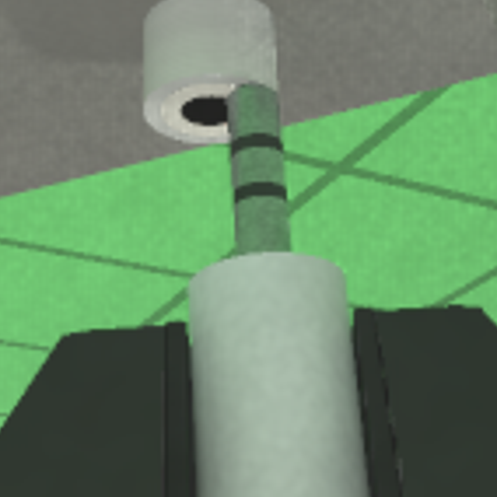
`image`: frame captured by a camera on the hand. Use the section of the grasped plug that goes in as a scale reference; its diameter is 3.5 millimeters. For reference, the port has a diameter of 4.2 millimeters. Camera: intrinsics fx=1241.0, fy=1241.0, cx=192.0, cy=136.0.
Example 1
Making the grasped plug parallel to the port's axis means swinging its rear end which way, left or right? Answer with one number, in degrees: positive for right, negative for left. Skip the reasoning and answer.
-2

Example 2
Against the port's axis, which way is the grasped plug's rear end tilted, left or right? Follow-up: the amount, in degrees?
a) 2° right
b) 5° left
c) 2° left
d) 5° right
a

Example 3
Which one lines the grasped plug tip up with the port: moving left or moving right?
Left

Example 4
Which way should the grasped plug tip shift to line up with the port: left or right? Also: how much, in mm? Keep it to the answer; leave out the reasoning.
2.8 mm left

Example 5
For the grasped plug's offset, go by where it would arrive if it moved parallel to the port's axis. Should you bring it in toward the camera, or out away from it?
Out away from it

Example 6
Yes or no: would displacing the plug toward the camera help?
No

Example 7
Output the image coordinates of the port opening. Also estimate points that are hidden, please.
[210, 110]

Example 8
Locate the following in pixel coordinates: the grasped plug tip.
[251, 92]

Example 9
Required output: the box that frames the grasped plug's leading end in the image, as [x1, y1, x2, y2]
[233, 82, 270, 101]

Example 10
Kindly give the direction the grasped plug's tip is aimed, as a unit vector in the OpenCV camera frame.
[-0.04, -0.87, 0.50]

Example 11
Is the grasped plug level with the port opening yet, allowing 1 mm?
Yes

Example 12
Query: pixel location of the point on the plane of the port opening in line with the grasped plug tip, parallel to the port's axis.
[251, 90]
